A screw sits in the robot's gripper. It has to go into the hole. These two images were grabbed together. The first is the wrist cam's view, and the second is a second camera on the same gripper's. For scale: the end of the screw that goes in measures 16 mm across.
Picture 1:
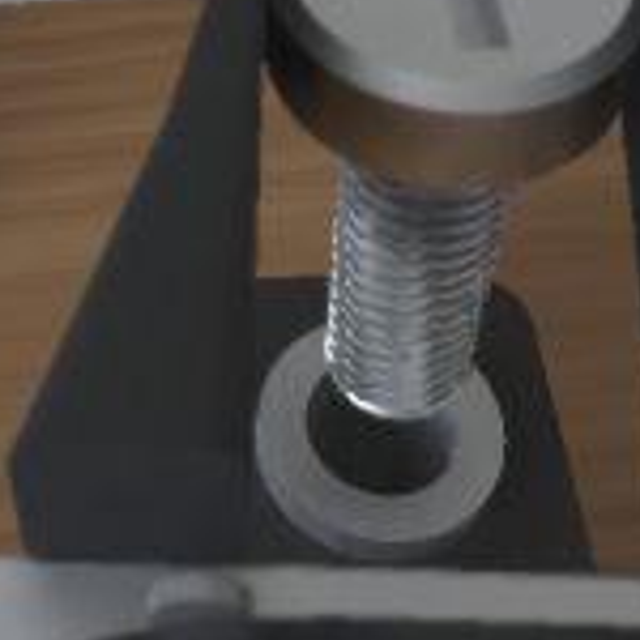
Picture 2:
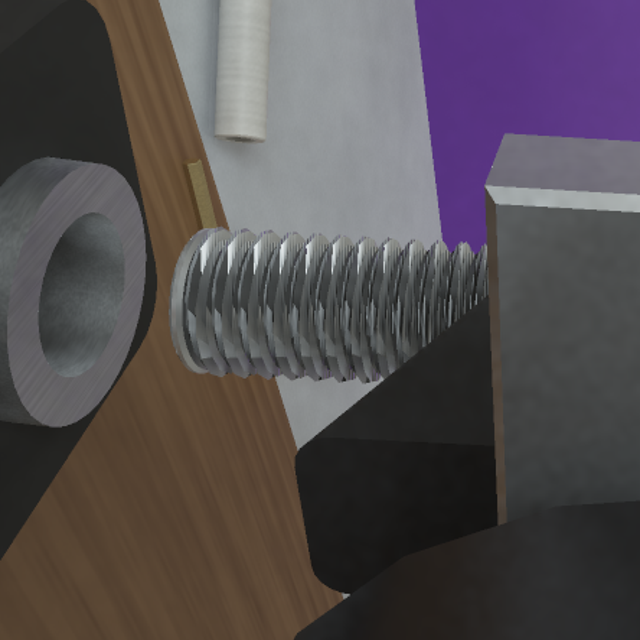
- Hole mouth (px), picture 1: [382, 423]
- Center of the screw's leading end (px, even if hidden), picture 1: [398, 357]
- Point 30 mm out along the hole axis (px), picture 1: [432, 266]
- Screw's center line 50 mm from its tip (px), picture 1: [447, 29]
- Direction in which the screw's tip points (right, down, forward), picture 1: [-0.01, 0.70, 0.71]
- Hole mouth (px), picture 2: [84, 294]
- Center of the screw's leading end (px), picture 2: [201, 300]
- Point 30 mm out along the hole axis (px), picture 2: [377, 331]
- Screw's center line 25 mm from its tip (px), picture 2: [438, 313]
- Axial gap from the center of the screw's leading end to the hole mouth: 11.1 mm
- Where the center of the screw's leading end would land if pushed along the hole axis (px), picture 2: [92, 286]
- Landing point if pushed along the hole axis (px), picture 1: [381, 410]
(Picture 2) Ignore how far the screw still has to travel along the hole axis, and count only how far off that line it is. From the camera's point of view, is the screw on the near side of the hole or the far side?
The far side.
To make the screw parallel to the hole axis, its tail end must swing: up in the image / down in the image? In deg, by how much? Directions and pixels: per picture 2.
Down, 4°
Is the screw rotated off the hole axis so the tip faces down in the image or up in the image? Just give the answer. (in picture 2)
Down
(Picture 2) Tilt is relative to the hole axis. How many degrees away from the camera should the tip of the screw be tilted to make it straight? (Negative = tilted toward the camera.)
-3°
